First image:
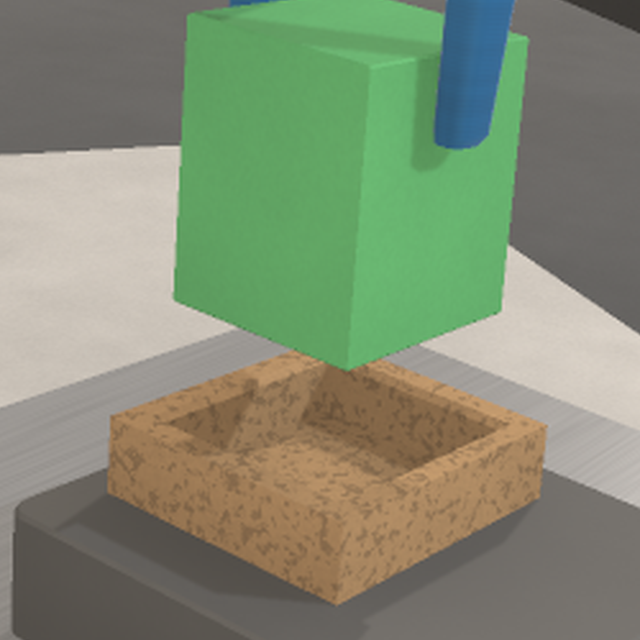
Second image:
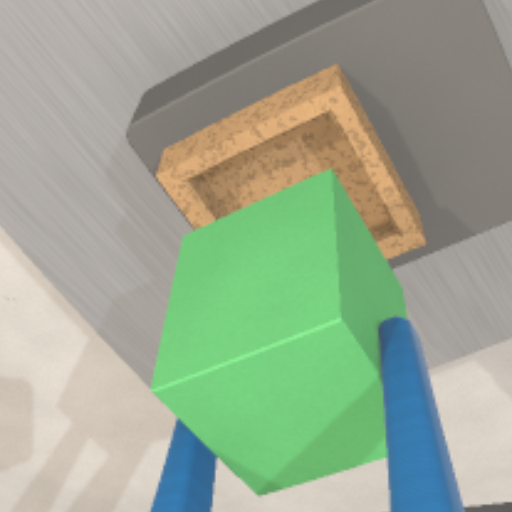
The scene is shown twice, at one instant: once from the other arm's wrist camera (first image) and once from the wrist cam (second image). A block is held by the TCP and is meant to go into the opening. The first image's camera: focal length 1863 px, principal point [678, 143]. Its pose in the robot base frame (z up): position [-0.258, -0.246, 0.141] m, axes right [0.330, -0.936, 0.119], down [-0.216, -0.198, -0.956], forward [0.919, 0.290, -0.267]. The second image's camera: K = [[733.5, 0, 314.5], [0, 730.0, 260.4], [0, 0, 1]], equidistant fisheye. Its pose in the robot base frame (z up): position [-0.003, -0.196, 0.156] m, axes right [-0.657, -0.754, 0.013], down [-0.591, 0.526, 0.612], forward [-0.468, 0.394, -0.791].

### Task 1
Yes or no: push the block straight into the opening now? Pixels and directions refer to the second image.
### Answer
Yes. It's lined up and straight, so guide it straight in.
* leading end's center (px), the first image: [340, 308]
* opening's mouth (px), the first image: [334, 420]
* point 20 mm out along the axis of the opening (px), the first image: [345, 274]
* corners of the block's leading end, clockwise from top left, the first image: [172, 302], [334, 252], [500, 313], [346, 373]
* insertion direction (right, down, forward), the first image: [-0.12, 0.96, 0.27]
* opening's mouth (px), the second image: [294, 210]
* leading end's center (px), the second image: [295, 261]
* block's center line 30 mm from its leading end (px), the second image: [294, 387]
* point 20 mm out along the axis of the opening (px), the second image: [293, 275]
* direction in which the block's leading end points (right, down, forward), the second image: [-0.01, -0.61, 0.79]
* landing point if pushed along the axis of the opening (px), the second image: [296, 212]
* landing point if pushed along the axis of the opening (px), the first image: [331, 421]
